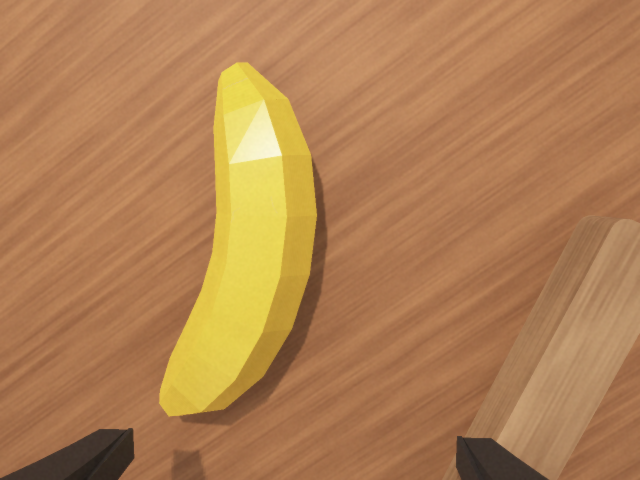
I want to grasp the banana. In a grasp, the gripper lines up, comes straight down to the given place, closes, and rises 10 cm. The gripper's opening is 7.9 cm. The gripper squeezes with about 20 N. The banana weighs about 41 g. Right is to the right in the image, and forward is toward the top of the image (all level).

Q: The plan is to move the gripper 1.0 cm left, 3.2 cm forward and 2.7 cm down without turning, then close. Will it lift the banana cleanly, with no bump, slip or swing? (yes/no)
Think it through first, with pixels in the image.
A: Open fingertips: (136, 291) and (401, 295)
Their height above the table: 0.7 cm
Way in: clear.
The fingers overlap it by 1.7 cm from their tips.
Width at the pads: 3.1 cm
Once gripped, the pads press on it about 15° from head-on.
Weight: about 41 g
Center of mass: (245, 259), 1.2 cm horizontally from the middle of where it's gripped
The pads can hold that.
Answer: yes
